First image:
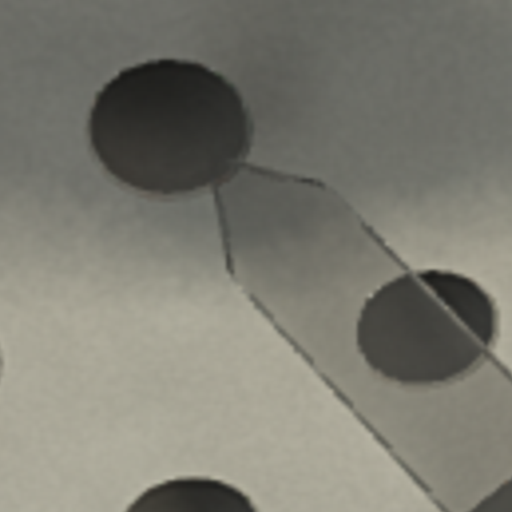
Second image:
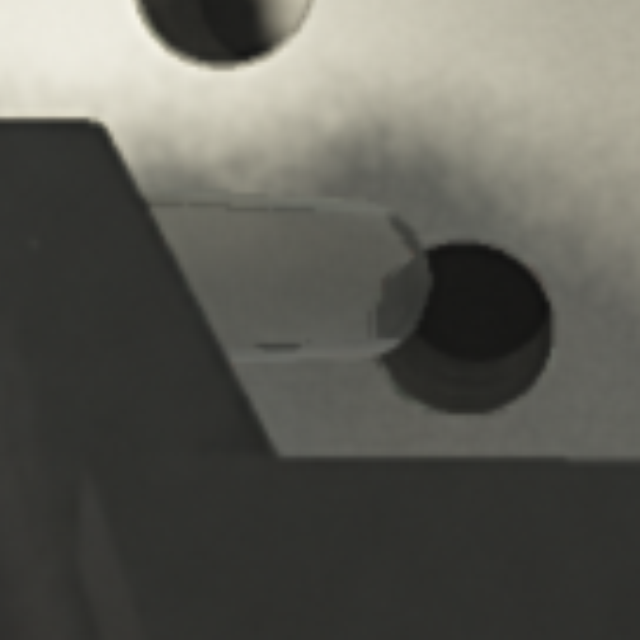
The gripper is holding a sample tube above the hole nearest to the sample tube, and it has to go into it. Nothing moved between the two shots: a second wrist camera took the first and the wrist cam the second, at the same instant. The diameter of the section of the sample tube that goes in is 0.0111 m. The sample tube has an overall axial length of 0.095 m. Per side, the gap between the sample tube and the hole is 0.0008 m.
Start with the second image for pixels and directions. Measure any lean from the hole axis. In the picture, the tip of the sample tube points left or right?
right

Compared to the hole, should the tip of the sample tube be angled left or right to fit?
Left.

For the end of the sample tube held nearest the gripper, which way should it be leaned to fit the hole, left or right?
right

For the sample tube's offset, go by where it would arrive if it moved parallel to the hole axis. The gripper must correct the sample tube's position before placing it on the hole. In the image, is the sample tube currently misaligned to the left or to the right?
To the left

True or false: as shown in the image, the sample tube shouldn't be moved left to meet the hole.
True

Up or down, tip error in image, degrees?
Down 4°

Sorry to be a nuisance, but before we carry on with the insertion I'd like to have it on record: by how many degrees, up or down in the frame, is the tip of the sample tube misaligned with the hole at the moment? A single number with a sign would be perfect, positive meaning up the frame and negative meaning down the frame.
-4°

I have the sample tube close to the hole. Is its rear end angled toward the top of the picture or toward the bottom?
Top

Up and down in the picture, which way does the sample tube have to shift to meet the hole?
Down

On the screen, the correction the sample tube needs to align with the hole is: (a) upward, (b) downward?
(b) downward
